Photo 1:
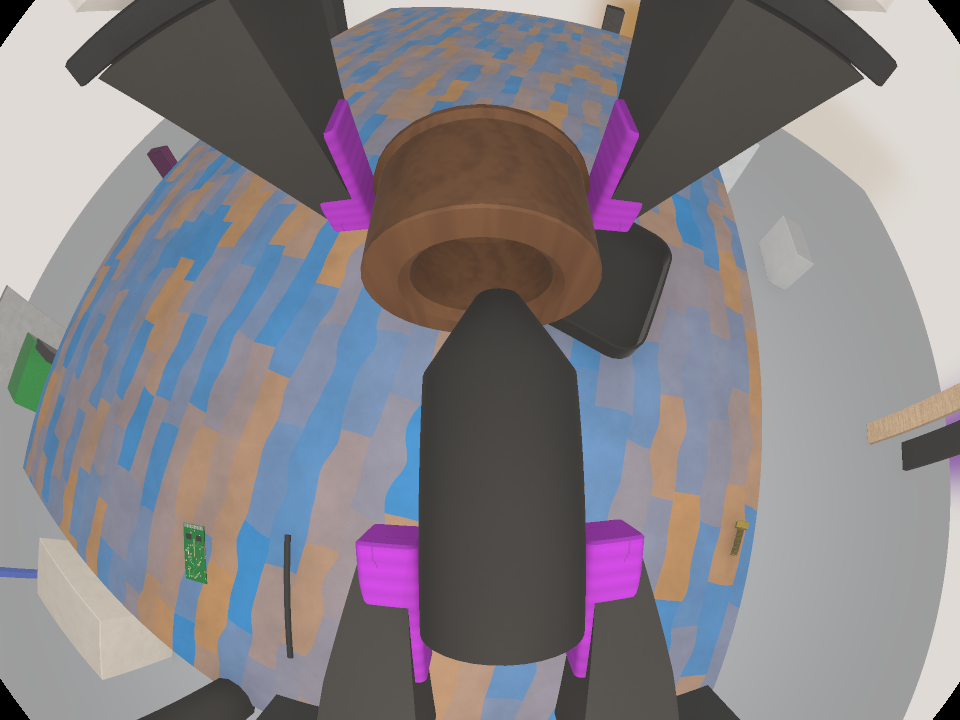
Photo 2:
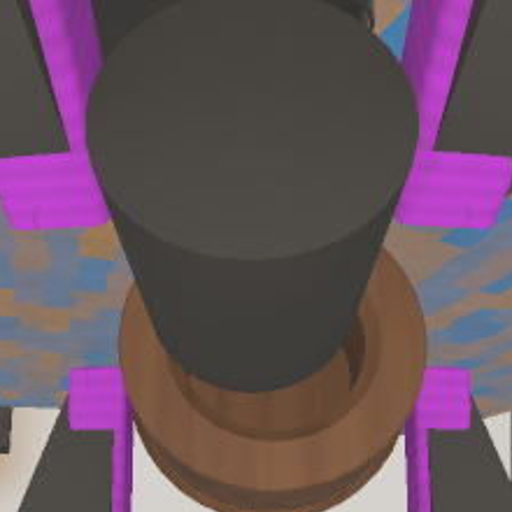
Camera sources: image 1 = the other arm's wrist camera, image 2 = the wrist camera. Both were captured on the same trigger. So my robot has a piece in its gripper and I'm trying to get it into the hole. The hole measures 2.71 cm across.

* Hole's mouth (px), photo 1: [481, 288]
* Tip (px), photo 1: [497, 300]
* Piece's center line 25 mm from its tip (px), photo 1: [500, 438]
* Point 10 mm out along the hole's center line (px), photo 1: [481, 338]
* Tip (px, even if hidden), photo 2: [252, 330]
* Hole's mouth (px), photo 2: [273, 336]
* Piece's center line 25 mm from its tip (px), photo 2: [252, 263]
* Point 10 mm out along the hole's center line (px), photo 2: [275, 311]
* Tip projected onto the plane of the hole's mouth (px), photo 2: [252, 336]
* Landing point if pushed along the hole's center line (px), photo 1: [497, 288]
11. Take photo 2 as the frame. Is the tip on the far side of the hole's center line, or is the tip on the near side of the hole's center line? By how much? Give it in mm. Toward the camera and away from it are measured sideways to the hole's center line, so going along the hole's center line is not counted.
0 mm
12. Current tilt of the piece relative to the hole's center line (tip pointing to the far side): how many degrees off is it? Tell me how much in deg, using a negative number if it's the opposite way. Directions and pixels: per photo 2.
2
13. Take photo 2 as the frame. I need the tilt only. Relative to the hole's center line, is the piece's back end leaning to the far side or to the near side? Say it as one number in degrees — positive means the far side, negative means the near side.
-2
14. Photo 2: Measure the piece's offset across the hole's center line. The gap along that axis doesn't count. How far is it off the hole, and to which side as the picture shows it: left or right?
3 mm to the left
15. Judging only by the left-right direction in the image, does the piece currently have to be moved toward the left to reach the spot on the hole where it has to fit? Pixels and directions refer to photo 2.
No
